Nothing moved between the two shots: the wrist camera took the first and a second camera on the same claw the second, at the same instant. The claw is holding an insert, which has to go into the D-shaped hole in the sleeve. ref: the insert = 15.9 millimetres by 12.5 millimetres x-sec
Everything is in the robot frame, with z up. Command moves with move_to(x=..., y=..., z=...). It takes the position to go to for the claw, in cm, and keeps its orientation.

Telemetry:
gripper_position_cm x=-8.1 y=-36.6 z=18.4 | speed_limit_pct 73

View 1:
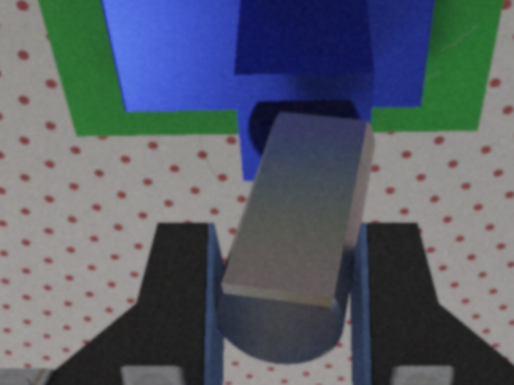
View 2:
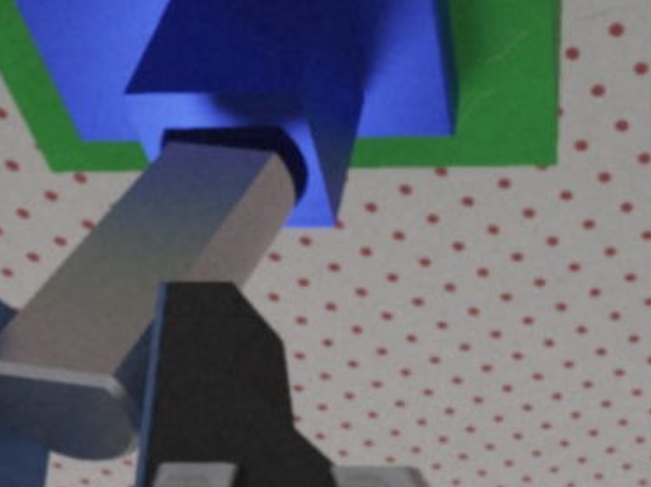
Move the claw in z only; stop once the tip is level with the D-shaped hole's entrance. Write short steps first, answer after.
Now at x=-8.1 y=-36.6 z=18.4
Move by x=0.0 y=0.0 z=-0.8
x: -8.1 + 0.0 = -8.1
y: -36.6 + 0.0 = -36.6
z: 18.4 - 0.8 = 17.6
Answer: move_to(x=-8.1, y=-36.6, z=17.6)
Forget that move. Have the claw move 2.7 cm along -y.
move_to(x=-8.1, y=-39.3, z=18.4)
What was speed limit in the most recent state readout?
73%
